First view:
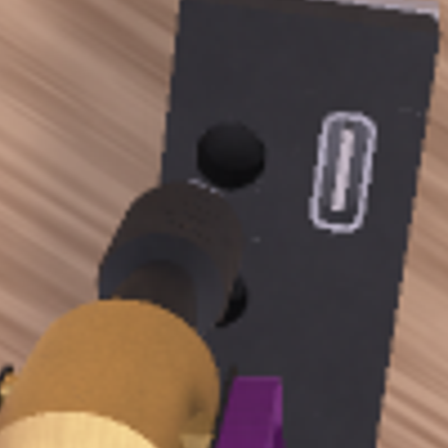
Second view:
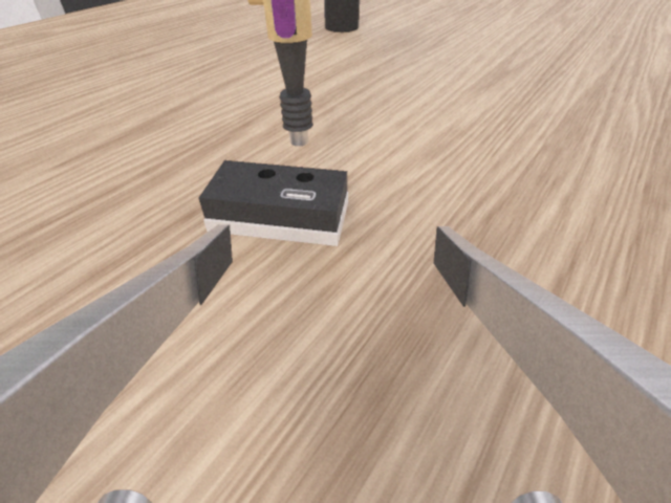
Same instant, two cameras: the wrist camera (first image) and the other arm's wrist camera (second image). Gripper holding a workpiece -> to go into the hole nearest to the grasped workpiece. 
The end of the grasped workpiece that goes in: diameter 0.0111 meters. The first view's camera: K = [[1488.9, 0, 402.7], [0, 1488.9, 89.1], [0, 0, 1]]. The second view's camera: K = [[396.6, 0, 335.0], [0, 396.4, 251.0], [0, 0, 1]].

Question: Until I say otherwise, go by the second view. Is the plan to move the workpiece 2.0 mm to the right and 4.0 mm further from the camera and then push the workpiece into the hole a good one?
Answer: Not yet. That move goes the wrong way. Move the workpiece 2.0 mm to the right and 4.0 mm nearer to the camera. Then push it straight in.
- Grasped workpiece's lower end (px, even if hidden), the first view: [191, 215]
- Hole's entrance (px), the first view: [230, 157]
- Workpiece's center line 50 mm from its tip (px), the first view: [133, 361]
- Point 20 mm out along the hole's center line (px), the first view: [217, 195]
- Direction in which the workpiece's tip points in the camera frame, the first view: [0.00, -0.26, 0.96]
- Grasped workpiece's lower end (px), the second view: [299, 142]
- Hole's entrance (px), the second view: [305, 177]
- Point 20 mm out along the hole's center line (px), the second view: [303, 148]
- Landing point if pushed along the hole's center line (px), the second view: [301, 173]
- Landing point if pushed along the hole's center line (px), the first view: [208, 171]
